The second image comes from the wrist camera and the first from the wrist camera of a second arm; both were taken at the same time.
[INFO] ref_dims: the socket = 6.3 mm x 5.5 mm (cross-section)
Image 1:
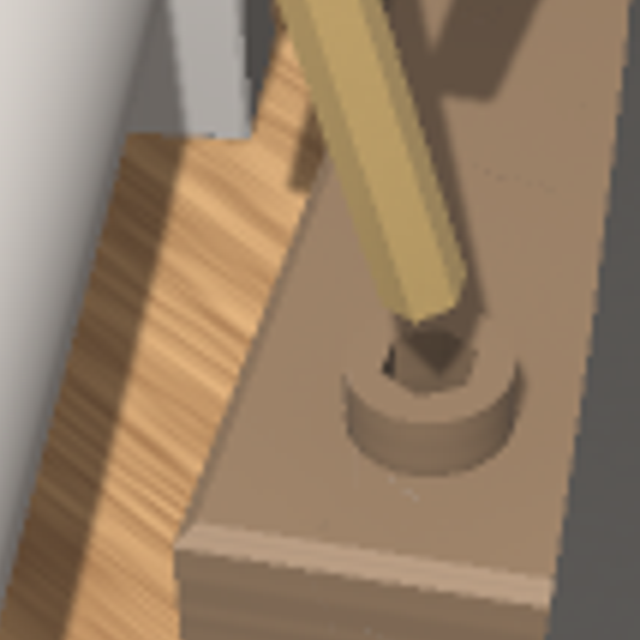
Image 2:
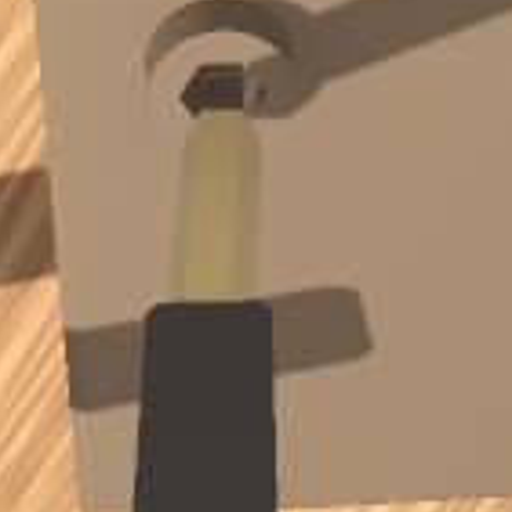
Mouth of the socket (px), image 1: (429, 361)
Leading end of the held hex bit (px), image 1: (425, 293)
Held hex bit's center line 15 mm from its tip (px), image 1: (365, 111)
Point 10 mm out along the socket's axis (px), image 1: (427, 242)
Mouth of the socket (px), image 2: (222, 95)
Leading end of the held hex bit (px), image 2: (222, 140)
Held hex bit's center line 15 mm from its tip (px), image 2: (216, 222)
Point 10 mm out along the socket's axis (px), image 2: (229, 172)
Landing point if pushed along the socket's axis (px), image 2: (218, 94)
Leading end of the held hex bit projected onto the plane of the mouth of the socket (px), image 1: (426, 364)
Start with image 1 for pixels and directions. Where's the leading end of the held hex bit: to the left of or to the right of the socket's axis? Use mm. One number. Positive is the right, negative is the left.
0
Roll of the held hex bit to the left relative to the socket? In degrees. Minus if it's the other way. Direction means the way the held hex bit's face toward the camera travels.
0
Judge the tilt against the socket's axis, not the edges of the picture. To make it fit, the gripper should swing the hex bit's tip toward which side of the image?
Left
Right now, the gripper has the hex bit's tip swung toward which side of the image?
Right
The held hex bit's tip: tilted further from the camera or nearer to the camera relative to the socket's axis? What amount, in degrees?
Further, 1 deg
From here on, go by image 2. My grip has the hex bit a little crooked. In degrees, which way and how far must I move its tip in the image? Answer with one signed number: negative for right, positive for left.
3°
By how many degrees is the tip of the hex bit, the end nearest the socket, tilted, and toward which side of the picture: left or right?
3° to the right
